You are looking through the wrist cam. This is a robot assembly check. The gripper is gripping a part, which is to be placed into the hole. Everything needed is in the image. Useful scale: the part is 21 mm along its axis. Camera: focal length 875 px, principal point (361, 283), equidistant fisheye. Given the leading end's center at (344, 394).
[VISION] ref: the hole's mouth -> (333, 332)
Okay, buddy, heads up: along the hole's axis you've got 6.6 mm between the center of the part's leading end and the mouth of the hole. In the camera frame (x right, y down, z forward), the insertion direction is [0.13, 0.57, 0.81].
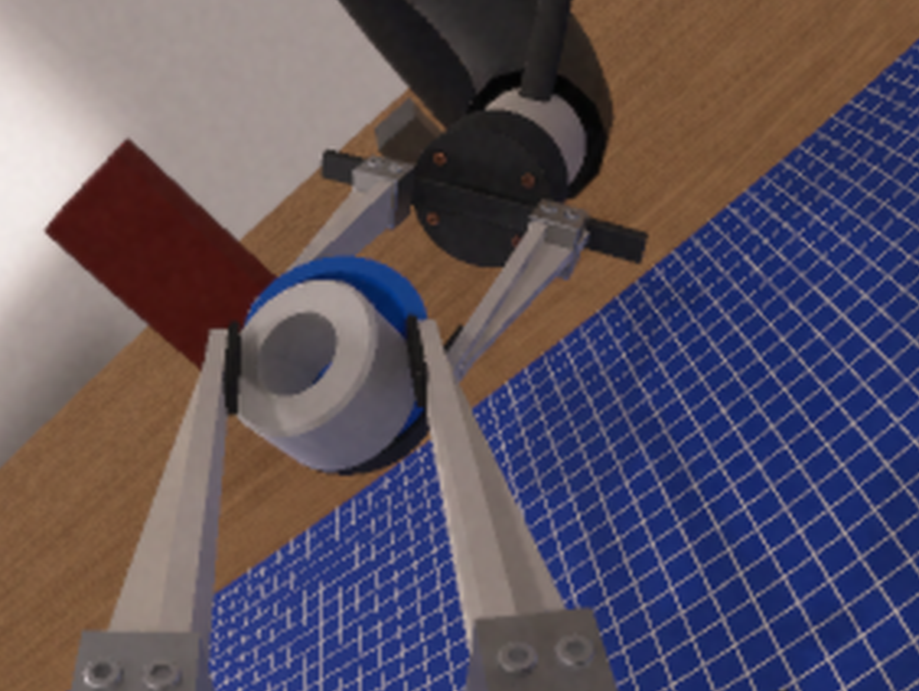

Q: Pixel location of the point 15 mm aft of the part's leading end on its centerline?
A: (311, 366)
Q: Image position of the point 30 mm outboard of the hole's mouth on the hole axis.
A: (311, 262)
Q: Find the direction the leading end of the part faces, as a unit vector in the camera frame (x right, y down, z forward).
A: [0.47, 0.50, 0.73]
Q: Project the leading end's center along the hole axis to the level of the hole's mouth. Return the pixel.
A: (348, 406)
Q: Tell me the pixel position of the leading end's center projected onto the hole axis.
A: (329, 318)
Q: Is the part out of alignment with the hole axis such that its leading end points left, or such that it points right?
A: right
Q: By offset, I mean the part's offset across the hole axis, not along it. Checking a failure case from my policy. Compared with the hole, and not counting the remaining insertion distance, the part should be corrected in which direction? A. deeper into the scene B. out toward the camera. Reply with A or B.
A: A
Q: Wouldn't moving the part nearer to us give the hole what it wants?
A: No
